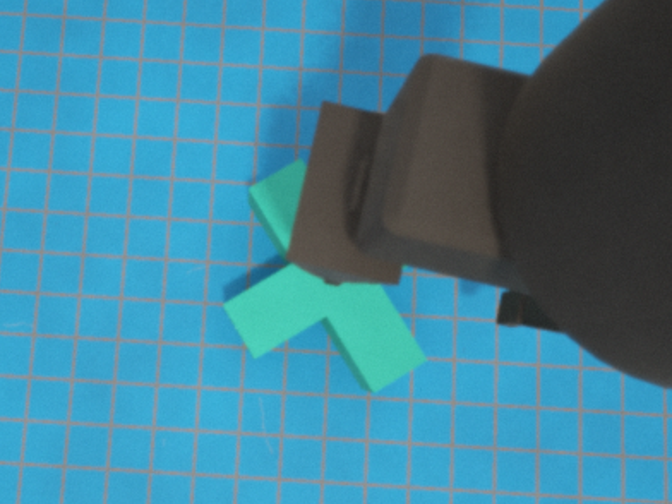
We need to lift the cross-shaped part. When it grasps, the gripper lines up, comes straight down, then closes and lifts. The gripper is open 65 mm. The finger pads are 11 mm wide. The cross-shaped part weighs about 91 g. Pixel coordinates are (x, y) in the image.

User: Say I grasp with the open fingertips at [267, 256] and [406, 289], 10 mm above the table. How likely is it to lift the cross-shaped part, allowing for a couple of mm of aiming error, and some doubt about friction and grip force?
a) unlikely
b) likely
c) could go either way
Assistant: b
